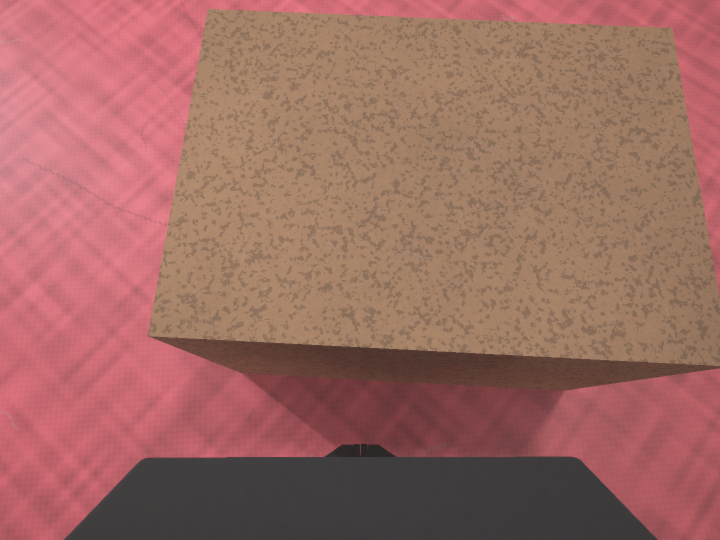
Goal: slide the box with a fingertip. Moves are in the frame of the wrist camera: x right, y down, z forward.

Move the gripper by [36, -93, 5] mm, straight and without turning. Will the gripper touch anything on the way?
Yes.
